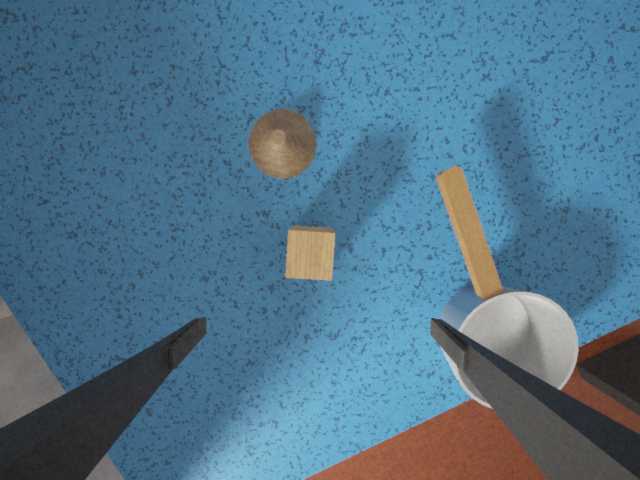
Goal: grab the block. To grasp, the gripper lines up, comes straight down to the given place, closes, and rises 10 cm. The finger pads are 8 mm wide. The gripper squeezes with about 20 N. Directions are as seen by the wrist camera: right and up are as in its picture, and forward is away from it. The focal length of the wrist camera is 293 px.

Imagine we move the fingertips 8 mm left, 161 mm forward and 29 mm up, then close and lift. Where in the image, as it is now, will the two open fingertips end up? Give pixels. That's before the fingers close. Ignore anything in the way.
(259, 251) and (363, 251)

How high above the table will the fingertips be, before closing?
59 mm

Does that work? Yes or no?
Yes
